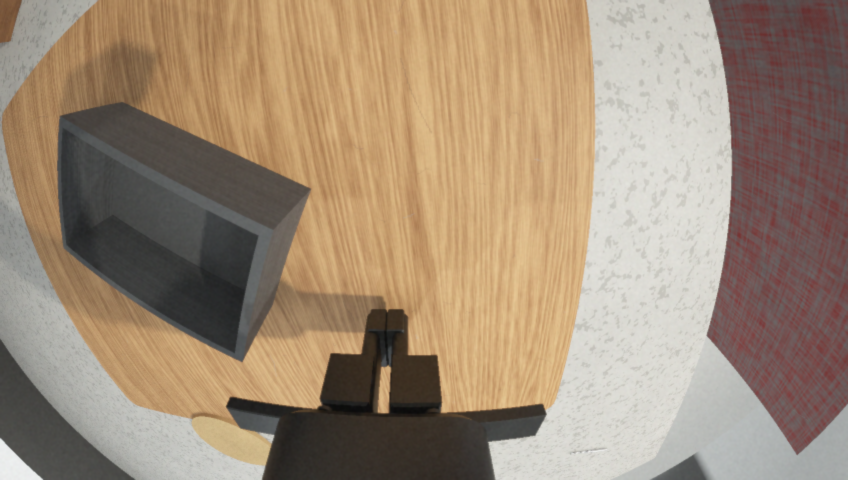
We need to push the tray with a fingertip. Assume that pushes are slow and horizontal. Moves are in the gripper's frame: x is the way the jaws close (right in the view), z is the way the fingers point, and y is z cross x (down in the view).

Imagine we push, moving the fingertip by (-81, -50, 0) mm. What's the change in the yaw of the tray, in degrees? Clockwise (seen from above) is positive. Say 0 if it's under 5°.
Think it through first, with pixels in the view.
The push goes from (388, 328) to (207, 231).
In the view, it goes mostly left.
The center of mass is at (167, 216). Projected to the push's height, it's at (176, 210).
The push's line passes through the center of mass.
Pushing left, through the center of mass, slides it with almost no turn.
Answer: 0
